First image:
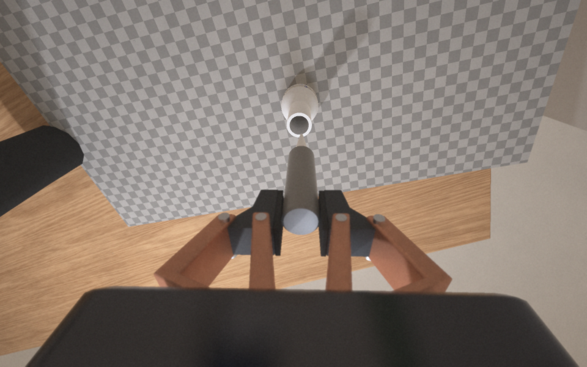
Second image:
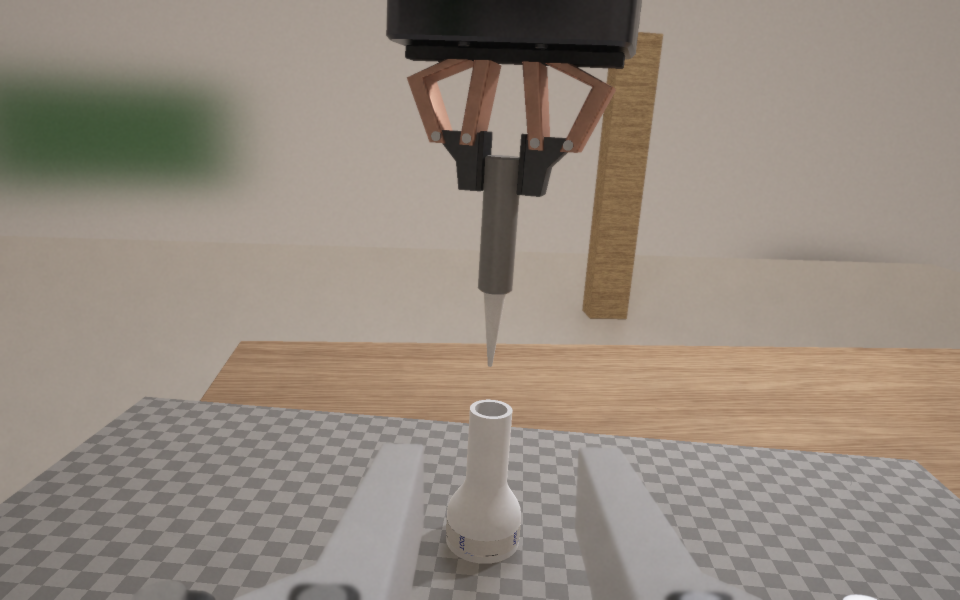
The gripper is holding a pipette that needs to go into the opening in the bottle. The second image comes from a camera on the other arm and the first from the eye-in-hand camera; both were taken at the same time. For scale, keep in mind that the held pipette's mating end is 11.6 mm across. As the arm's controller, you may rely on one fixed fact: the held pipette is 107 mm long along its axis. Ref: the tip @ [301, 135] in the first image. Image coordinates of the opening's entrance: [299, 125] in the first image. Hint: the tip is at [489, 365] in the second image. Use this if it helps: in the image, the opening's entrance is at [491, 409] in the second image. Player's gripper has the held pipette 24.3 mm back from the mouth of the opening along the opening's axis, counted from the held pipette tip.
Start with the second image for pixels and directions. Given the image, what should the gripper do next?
Move the pipette 2 mm to the right. Then slide it straight in.
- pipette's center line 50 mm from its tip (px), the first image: [301, 163]
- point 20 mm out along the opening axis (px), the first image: [298, 133]
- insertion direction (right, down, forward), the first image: [0.03, -0.54, 0.84]
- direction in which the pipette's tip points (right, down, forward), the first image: [0.03, -0.54, 0.84]
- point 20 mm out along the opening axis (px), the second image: [493, 374]
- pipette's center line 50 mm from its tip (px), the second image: [496, 272]
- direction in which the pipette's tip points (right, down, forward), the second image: [-0.06, 0.96, 0.28]
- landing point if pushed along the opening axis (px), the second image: [487, 408]
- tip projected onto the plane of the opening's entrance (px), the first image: [301, 125]
